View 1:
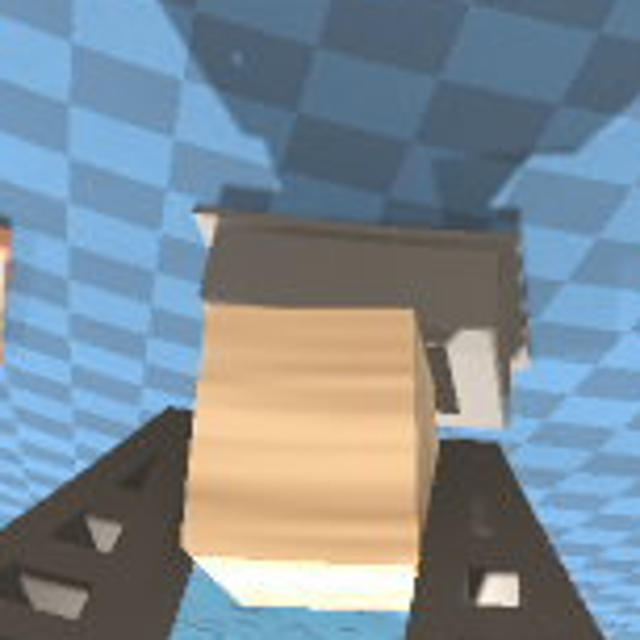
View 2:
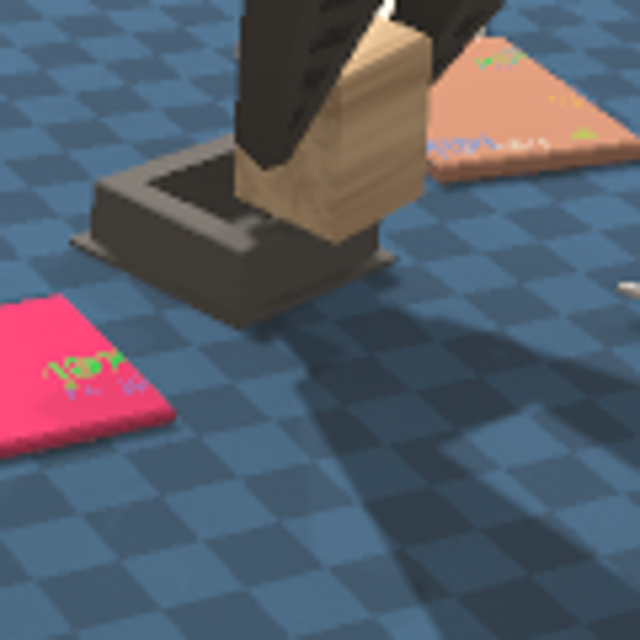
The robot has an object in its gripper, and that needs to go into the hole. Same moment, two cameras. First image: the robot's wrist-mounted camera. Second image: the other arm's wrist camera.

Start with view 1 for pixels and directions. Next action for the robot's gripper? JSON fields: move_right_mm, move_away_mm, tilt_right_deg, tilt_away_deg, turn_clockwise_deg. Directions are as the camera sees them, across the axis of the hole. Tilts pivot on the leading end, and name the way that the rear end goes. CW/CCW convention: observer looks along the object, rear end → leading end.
{"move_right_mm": 3.7, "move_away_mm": 15.1, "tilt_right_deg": -6, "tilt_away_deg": 2, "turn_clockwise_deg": 1}
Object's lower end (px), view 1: x=326, y=347
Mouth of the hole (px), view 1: x=362, y=375
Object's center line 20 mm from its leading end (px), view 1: x=320, y=546
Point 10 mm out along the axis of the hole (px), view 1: x=350, y=461
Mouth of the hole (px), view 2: x=239, y=187
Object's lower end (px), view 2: x=329, y=199
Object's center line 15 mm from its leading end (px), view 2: x=333, y=97
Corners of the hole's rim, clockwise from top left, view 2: x=142, y=182, x=236, y=148, x=334, y=193, x=241, y=229
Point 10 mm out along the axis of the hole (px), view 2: x=244, y=119
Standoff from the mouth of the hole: 3.9 mm
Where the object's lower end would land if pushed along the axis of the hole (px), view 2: x=327, y=225
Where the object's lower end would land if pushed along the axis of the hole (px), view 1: x=332, y=311
